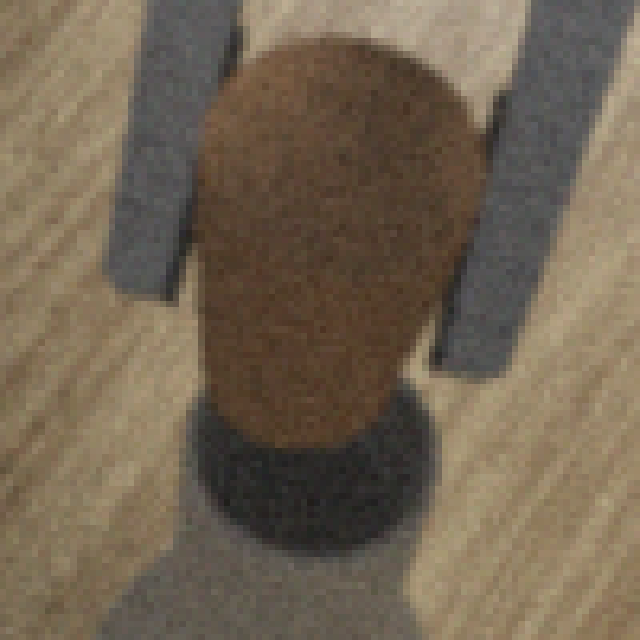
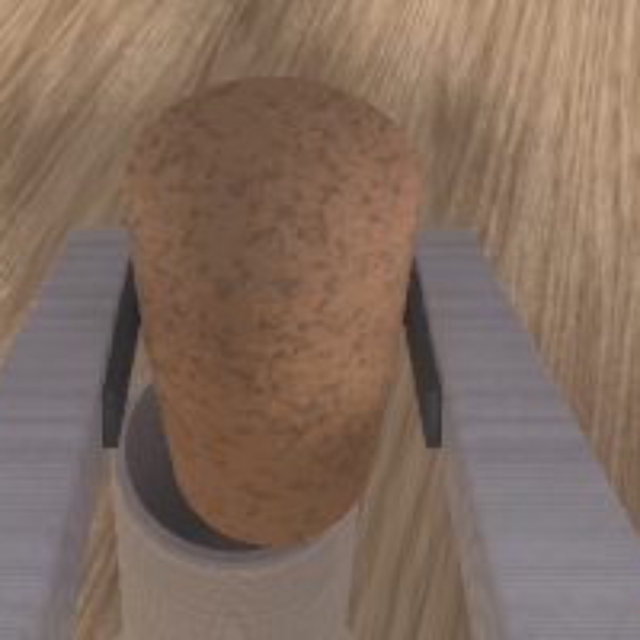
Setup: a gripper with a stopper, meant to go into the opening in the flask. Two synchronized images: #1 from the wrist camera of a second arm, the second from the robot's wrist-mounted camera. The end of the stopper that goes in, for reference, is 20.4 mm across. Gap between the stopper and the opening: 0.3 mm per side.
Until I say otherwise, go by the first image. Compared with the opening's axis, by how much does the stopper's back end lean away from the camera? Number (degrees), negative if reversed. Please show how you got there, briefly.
If it were straight, the stopper would be seen about 28° from end-on
It's seen about 29° from end-on
Its back end leans 29 - 28 = 1° away from the camera, so its bottom points toward the camera
=> 1

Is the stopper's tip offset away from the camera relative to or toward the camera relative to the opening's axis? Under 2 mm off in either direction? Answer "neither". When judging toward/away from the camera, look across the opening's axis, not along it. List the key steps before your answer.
The first image: bottom at [297, 360], opening at [312, 448]
The second image: bottom at [272, 445], opening at [237, 439]
Let g be the gap along the axis, d the offset away from the first image's camera, and s the offset to the right in the first image
s ≈ -2.8 mm
In the first image it looks 7.3 mm out along the axis: 0.44 g + 0.9 d + 0.01 s = 7.3
In the second image it looks -0.4 mm out along the axis: 0.54 g - 0.84 d - 0.04 s = -0.4
Solving: g = 6.7 mm, d = 4.9 mm
=> Away

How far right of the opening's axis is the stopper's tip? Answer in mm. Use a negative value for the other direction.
-2.8
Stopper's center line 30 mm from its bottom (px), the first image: [339, 176]
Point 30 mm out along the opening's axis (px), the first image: [346, 282]
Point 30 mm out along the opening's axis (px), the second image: [240, 215]
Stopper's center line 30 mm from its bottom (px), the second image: [272, 205]
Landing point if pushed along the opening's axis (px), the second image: [270, 489]
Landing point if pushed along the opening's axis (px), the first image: [291, 394]
